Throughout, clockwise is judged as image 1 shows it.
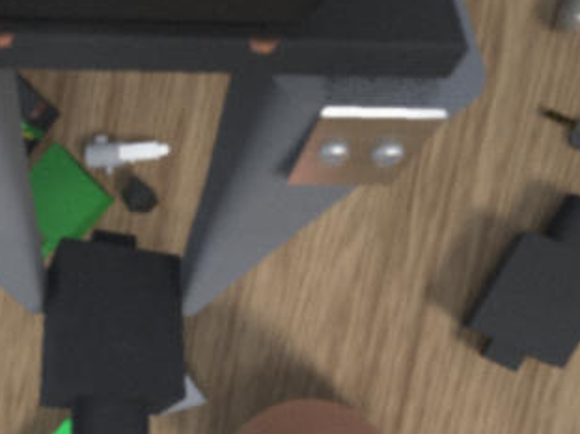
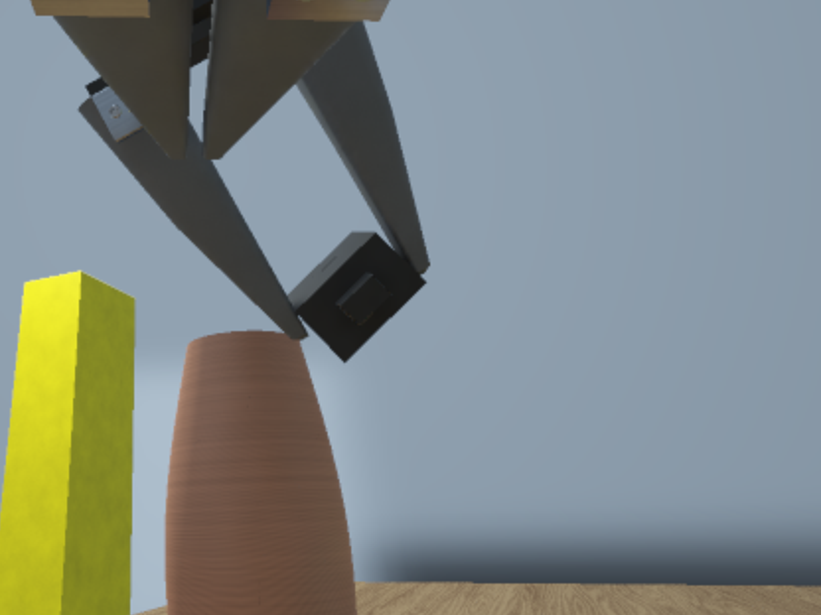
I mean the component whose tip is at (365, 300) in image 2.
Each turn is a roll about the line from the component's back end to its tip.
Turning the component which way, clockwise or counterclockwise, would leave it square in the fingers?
Counterclockwise
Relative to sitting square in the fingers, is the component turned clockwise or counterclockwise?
Clockwise
